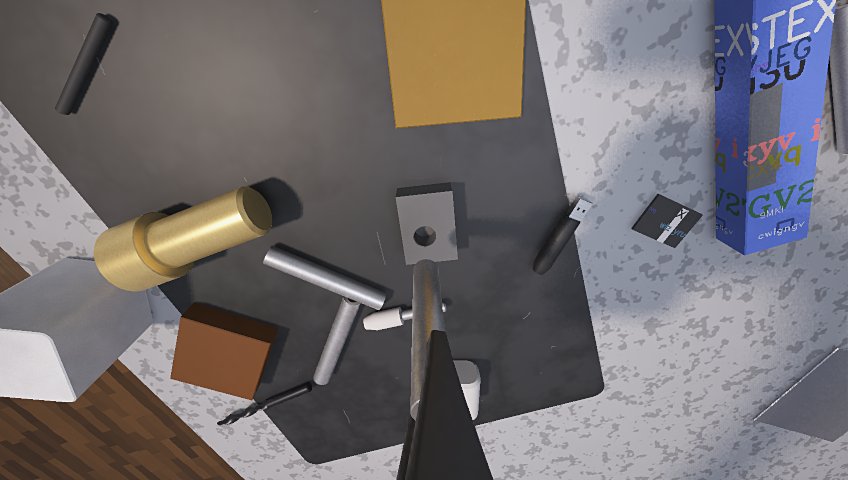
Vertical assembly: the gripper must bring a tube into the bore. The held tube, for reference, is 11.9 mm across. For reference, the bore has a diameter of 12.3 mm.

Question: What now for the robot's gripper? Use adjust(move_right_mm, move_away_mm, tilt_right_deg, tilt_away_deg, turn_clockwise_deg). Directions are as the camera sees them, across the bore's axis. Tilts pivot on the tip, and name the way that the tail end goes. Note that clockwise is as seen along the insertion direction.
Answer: adjust(0.2, 0.1, 0, 0, 0)

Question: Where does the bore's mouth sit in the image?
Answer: [425, 236]

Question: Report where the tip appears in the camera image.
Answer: [426, 270]

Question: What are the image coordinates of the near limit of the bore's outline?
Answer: [424, 226]

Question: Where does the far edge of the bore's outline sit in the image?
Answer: [425, 246]

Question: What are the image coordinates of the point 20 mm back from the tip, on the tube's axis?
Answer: [427, 295]

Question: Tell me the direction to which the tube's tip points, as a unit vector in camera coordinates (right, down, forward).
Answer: [-0.01, -0.45, 0.89]

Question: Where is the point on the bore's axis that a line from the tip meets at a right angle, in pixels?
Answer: [426, 270]

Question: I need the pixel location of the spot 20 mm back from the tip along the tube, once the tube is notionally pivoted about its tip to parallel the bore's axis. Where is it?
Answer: [427, 295]

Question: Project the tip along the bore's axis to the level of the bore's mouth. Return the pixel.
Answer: [424, 236]
